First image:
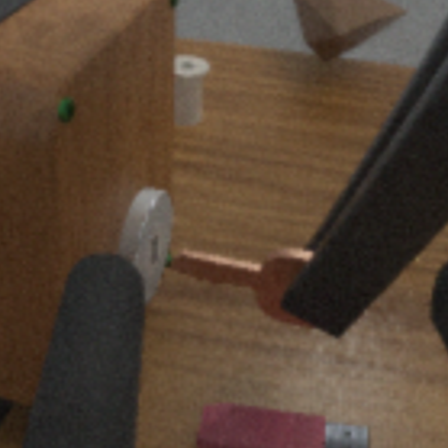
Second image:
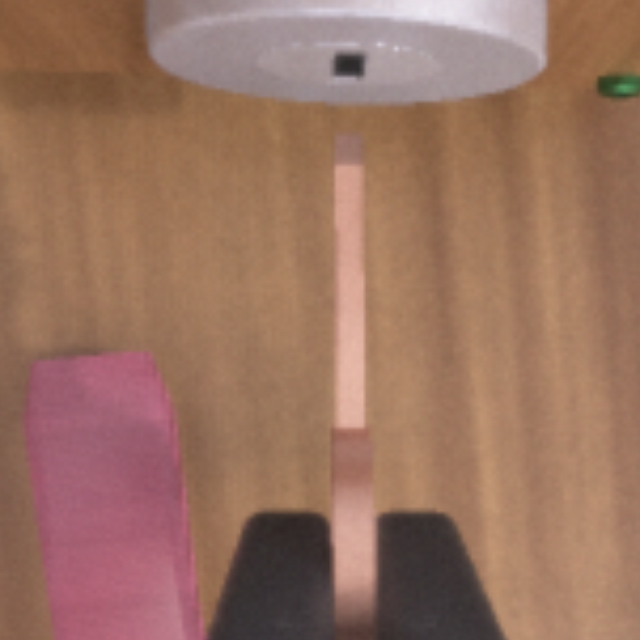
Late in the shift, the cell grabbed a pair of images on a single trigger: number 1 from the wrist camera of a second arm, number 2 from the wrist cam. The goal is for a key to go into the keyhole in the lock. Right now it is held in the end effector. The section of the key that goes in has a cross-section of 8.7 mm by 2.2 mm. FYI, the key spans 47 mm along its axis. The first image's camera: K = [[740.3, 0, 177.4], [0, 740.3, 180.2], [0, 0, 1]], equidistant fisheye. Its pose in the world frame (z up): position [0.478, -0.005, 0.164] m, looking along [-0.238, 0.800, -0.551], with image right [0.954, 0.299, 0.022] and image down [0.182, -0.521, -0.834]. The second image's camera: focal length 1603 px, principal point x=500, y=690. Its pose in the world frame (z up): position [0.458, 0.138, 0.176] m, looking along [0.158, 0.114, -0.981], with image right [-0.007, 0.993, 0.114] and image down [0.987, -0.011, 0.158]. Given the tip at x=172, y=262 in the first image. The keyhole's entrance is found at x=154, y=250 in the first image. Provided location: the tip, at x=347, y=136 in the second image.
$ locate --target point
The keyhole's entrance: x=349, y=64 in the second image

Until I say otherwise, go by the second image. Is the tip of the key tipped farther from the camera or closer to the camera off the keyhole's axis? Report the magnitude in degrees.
0°
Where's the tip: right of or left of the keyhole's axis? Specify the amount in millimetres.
Left, 0.2 mm
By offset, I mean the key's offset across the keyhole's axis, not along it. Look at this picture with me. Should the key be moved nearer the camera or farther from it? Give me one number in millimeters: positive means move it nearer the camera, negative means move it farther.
+2.8 mm
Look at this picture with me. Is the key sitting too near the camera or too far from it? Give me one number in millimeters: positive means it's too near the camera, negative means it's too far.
-2.8 mm
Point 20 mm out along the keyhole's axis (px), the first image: x=227, y=265
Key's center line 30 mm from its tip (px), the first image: x=282, y=285
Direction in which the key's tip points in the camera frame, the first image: [-0.95, -0.18, 0.24]
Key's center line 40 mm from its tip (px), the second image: x=351, y=617
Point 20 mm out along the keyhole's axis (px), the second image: x=351, y=319
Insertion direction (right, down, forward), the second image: [0.01, -0.99, -0.16]
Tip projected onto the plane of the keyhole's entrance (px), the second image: x=347, y=72
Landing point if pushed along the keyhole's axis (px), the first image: x=154, y=258
